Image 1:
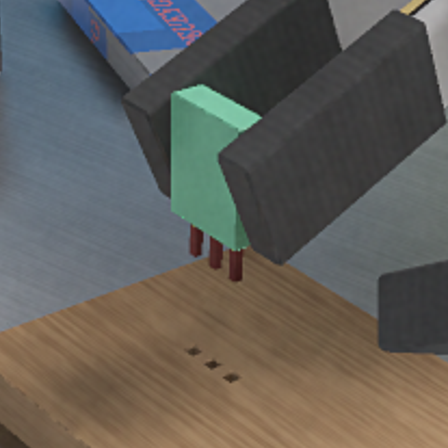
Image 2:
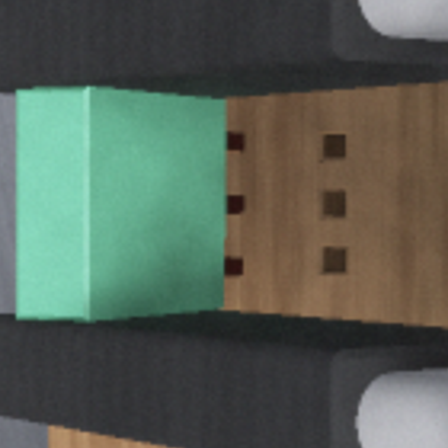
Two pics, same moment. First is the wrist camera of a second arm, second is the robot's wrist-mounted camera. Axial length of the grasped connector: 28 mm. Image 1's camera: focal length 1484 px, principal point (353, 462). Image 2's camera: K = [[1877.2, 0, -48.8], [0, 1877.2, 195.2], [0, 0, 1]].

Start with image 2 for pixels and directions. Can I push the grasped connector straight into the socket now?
Yes. It's lined up and straight, so push it straight in.
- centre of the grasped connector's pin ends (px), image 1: (215, 266)
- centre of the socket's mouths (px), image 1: (212, 363)
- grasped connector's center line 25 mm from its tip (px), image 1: (219, 124)
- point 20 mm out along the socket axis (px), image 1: (215, 260)
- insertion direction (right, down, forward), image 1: [-0.08, 0.80, 0.60]
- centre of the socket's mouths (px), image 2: (333, 203)
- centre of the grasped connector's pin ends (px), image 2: (235, 204)
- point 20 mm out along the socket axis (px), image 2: (230, 203)
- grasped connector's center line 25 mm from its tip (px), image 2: (72, 203)
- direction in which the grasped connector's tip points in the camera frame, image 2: [0.59, 0.00, 0.81]
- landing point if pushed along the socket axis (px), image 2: (332, 204)
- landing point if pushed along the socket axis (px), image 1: (212, 363)
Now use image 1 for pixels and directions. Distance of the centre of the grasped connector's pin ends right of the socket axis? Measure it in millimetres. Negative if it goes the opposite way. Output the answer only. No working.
0.0
